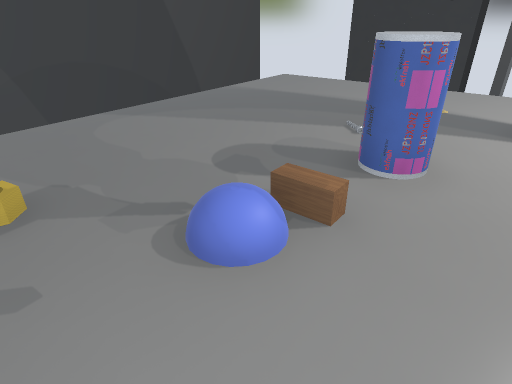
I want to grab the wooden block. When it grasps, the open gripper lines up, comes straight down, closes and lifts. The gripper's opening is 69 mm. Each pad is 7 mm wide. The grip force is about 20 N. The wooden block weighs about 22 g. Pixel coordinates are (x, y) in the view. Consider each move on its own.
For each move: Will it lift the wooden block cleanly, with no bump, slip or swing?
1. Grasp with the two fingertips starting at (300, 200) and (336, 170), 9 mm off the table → No.
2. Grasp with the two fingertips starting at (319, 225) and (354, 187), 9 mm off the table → Yes.
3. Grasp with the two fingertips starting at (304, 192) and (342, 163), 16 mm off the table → No.
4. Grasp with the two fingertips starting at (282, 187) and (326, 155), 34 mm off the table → No.
